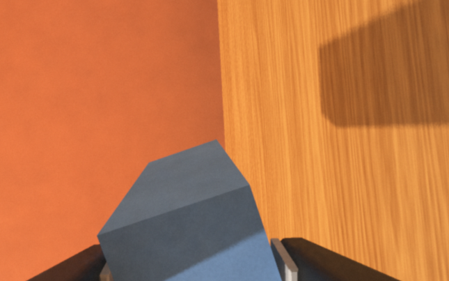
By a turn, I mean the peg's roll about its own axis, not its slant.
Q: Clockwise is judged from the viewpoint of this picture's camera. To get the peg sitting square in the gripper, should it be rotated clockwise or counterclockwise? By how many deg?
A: 16.5° clockwise
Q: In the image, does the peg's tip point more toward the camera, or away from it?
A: away
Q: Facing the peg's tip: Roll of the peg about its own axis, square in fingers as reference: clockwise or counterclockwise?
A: clockwise
